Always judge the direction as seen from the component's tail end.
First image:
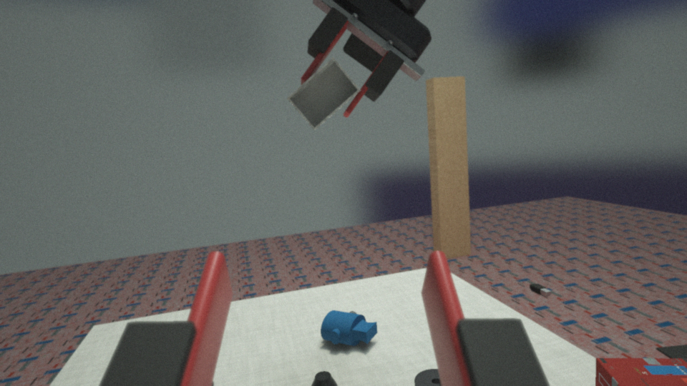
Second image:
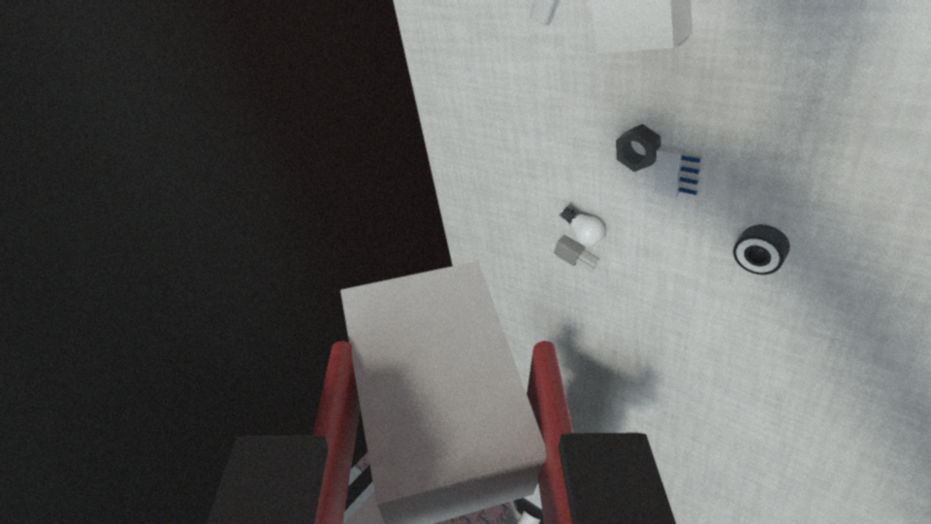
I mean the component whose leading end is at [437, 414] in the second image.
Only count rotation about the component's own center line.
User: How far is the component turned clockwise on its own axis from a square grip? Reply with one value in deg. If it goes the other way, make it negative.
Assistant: -14
